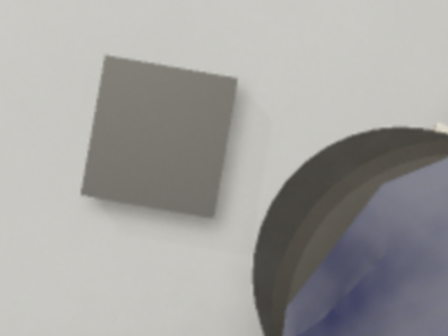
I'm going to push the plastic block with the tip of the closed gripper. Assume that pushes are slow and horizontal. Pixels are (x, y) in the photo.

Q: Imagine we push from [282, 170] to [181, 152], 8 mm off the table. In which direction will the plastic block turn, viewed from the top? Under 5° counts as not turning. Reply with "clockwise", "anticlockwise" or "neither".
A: clockwise
